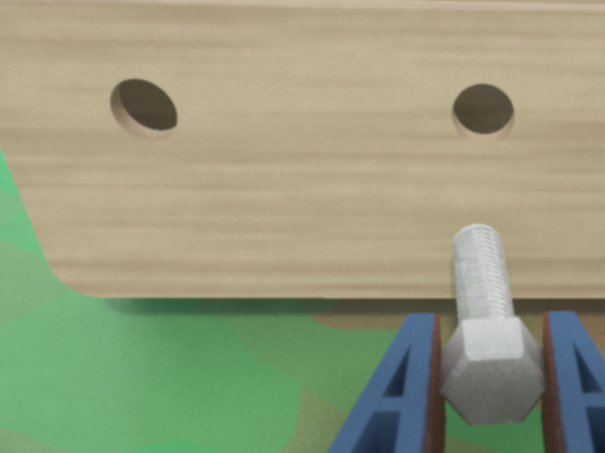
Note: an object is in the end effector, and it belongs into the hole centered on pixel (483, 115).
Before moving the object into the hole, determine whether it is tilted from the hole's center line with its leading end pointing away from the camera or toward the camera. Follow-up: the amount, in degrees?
Toward, 1.4 degrees
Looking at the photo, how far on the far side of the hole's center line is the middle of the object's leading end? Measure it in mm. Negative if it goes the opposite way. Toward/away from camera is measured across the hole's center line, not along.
18.2
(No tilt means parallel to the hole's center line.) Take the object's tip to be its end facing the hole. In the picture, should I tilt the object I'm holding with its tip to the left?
No
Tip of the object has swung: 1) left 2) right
1
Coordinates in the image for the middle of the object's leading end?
(477, 244)
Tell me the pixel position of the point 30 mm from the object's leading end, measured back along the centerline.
(492, 365)
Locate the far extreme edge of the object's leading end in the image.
(476, 265)
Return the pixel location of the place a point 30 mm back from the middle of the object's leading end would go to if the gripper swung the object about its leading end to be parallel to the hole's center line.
(473, 361)
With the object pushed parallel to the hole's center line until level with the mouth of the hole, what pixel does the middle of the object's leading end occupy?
(477, 223)
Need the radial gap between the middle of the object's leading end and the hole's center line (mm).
18.2 mm
